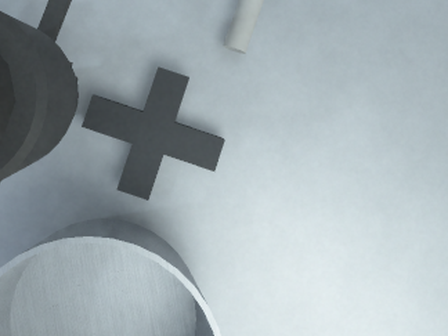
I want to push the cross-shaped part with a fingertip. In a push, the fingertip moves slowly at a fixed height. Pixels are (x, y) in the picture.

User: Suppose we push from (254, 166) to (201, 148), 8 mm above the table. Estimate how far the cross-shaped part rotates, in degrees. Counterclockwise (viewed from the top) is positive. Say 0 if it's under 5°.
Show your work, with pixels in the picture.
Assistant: In the picture, it goes mostly left.
The center of mass is at (153, 132).
The push's line passes through the center of mass.
Pushing left, through the center of mass, slides it with almost no turn.
Answer: 0
